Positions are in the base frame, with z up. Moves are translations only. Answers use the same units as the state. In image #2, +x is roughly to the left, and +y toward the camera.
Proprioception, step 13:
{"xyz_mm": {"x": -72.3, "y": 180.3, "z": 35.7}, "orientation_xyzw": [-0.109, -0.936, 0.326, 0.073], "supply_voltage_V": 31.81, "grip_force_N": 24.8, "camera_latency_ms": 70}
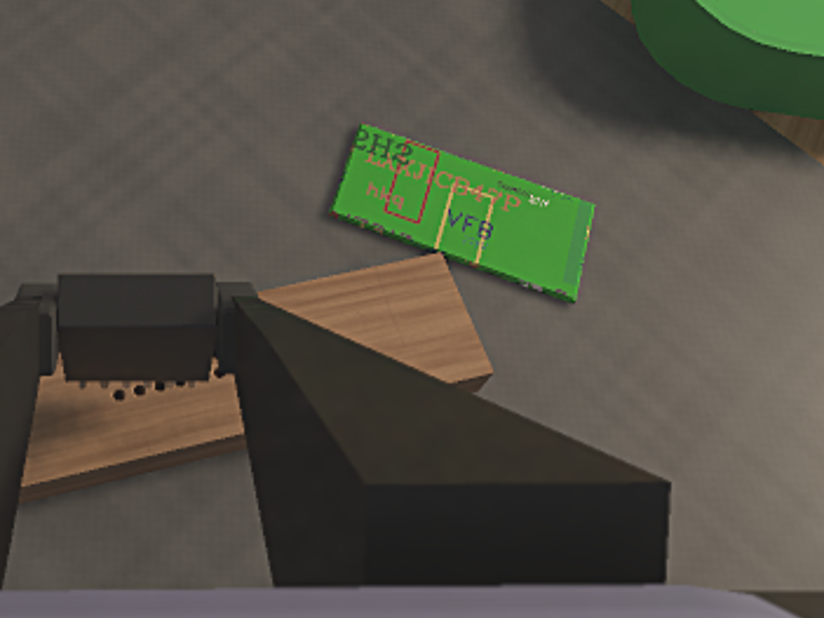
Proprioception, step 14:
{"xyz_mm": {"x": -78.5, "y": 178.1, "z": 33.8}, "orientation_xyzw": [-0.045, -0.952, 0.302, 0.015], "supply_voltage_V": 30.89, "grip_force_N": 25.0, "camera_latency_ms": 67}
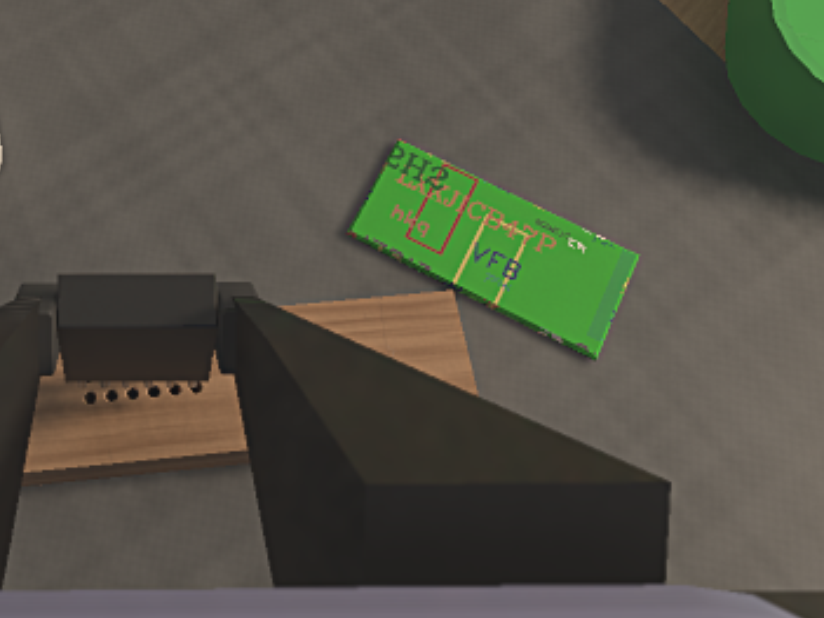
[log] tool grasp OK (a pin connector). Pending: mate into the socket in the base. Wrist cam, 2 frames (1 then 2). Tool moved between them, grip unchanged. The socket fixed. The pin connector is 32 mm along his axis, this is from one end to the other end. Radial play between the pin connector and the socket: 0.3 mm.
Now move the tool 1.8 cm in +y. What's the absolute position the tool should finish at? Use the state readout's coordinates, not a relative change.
{"x": -78.5, "y": 196.1, "z": 33.8}
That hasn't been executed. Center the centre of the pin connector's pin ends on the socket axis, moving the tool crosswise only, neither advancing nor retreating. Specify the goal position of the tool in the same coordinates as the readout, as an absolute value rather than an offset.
{"x": -79.3, "y": 177.7, "z": 33.8}
